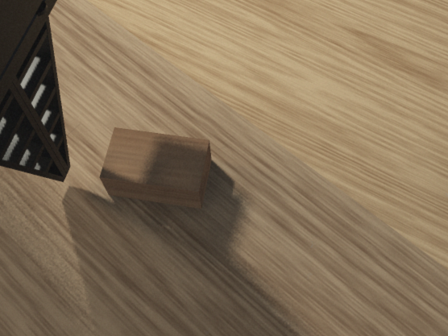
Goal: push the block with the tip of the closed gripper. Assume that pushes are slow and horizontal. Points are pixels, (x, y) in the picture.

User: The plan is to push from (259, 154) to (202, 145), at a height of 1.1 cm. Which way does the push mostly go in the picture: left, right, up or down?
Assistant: left

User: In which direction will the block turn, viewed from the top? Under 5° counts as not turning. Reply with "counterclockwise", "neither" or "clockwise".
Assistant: counterclockwise
